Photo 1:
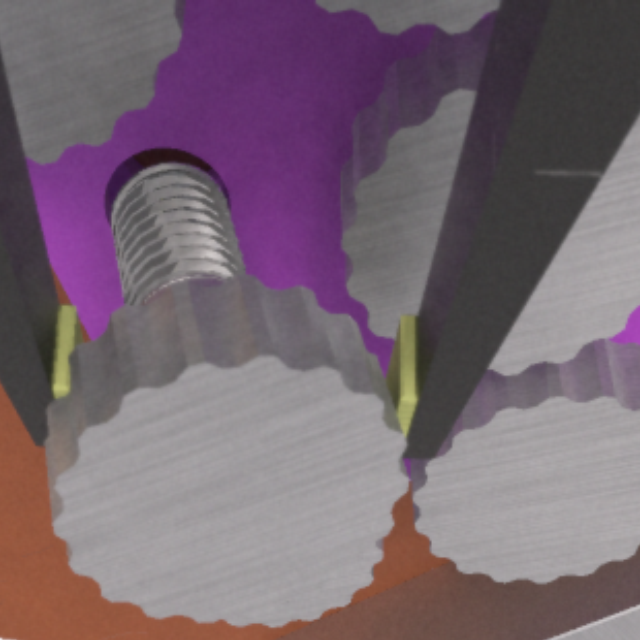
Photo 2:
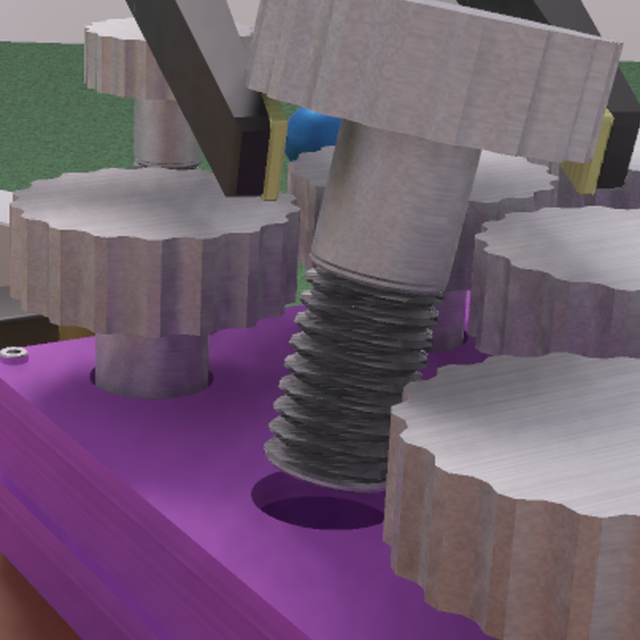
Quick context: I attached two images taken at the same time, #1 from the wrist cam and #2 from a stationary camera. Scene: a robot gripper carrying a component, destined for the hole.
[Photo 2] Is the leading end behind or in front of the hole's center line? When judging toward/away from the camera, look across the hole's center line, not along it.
behind
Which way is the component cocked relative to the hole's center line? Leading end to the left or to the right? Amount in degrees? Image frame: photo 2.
10° left
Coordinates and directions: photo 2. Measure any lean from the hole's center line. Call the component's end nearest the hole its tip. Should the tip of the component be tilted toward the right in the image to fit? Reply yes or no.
yes
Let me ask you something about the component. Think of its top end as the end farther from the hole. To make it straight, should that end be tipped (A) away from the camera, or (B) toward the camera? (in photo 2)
B
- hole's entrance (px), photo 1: [167, 208]
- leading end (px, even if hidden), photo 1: [169, 217]
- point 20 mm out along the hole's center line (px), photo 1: [159, 287]
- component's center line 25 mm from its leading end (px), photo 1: [189, 311]
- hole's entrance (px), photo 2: [325, 497]
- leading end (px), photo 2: [329, 469]
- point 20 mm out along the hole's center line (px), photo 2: [332, 366]
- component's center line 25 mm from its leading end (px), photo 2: [369, 303]
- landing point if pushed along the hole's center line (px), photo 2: [327, 493]
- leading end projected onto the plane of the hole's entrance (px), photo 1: [170, 202]
